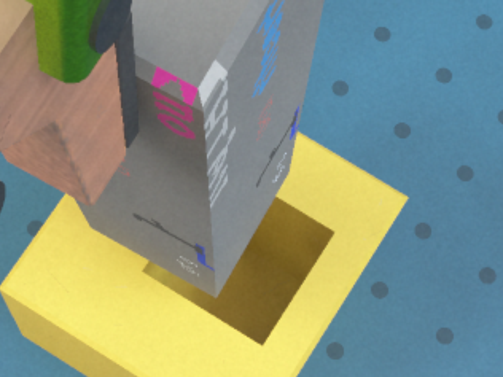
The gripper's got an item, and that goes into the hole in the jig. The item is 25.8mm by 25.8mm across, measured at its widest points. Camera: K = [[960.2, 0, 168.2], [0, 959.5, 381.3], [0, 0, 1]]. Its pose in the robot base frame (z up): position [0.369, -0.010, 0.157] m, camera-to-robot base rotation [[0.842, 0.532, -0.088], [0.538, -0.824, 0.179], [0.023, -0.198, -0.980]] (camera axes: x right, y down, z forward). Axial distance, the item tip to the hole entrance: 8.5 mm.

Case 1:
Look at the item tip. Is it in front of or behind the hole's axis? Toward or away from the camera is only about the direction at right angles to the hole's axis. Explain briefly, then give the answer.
Leading end at (189, 202), hole at (239, 251)
Gap along the axis ≈ 8.5 mm
Pushed straight in, it lands at (187, 219)
Its miss has a component of 21.6 px away from the viewer
Scale that way ≈ 5.06 px/mm
Offset = 21.6 / 5.06 = 4.3 mm
So: Behind
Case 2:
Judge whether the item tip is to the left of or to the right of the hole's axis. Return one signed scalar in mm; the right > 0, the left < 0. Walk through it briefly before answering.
Leading end at (189, 202), hole at (239, 251)
Gap along the axis ≈ 8.5 mm
Pushed straight in, it lands at (187, 219)
Its miss has a component of 56.8 px to the left
Scale that way ≈ 5.34 px/mm
Offset = 56.8 / 5.34 = 10.6 mm
So: -10.6
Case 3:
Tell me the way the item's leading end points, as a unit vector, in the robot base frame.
[0.01, 0.14, -0.99]
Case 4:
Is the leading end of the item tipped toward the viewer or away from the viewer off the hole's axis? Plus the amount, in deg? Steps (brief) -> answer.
Leading end at (189, 202)
50 mm back along its center line: (174, 93)
If it were straight, that would be at (207, 53)
The difference has a component of 43.3 px toward the viewer
At about 7.18 px/mm, that's 43.3 / 7.18 = 6.0 mm
Its back end leans asin(6.0 / 50) = 7° that way, so its leading end points away from the viewer
So: Away, 7°
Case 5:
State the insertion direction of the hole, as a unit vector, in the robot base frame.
[0.00, 0.00, -1.00]
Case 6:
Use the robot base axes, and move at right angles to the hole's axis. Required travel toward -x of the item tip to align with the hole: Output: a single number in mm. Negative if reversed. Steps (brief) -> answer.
Move to the right ≈ 10.6 mm, along [0.93, 0.37, 0.00]
Move away from the viewer ≈ -4.3 mm, along [-0.37, 0.93, 0.00]
x: 10.6 × 0.93 + -4.3 × -0.37 = 11.4 mm
So: -11.4
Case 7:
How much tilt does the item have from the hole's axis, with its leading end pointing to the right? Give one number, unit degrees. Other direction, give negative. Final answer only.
+4
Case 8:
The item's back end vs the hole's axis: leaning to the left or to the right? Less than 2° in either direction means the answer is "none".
Left
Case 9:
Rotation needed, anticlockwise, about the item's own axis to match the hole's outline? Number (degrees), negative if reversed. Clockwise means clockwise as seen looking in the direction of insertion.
-2
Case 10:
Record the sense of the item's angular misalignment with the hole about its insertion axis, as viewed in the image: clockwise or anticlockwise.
anticlockwise
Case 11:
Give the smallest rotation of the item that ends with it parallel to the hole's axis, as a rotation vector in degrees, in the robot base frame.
[-8, 1, 0]
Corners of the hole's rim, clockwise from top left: (216, 160), (335, 232), (262, 346), (141, 271)
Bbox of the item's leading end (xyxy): [100, 116, 279, 290]
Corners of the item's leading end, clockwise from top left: (166, 116), (279, 177), (213, 290), (100, 227)
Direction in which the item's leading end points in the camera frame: [0.06, 0.09, 0.99]
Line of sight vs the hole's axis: 20°
